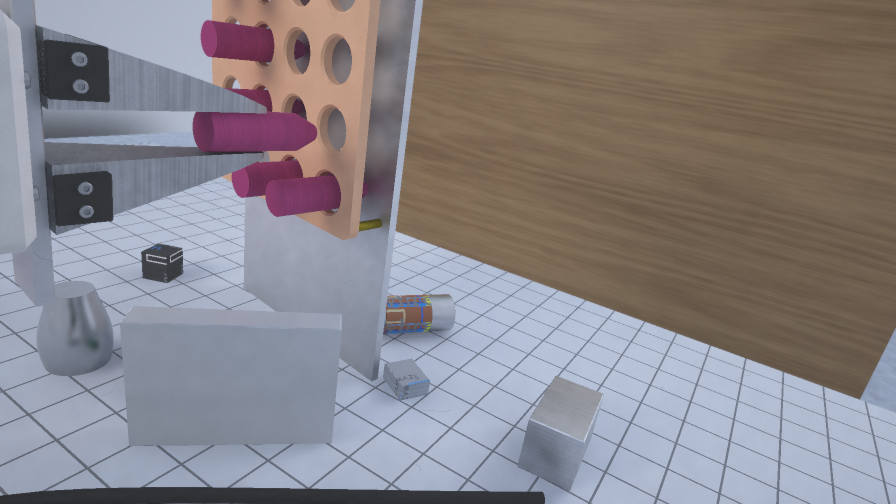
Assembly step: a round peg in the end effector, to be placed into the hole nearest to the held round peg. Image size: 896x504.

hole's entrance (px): (330, 129)
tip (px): (312, 132)
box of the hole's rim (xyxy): [317, 107, 344, 151]
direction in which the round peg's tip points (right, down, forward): [0.63, -0.15, 0.76]
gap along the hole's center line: 10 mm
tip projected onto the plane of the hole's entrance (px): (328, 132)
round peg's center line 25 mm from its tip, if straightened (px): (264, 133)

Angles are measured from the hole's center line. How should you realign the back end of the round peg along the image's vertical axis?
Tilt it down

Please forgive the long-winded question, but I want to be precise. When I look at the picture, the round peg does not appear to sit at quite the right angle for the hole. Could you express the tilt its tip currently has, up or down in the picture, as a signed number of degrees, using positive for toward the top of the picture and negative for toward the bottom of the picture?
-1.6°

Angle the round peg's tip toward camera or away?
toward

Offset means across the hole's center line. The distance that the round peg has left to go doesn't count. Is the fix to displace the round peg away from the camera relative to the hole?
No

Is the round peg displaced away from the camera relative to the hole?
Yes

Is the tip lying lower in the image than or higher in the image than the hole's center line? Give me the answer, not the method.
lower

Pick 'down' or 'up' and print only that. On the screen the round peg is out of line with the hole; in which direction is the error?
down
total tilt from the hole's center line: 2.6 degrees
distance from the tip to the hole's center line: 2 mm
